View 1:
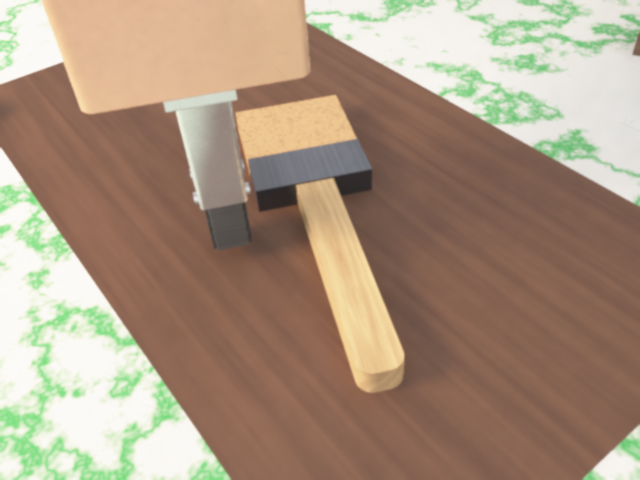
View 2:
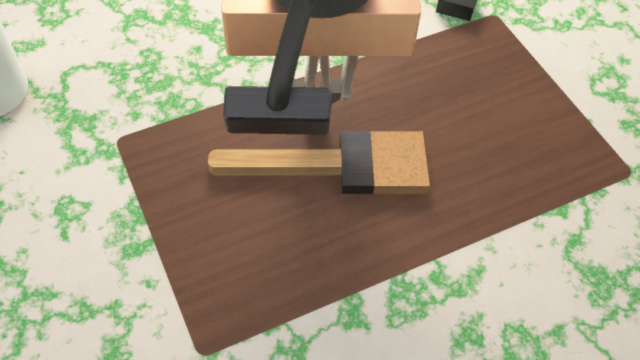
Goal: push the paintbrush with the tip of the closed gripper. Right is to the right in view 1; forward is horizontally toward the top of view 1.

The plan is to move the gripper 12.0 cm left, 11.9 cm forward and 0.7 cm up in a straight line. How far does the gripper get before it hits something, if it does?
All the way
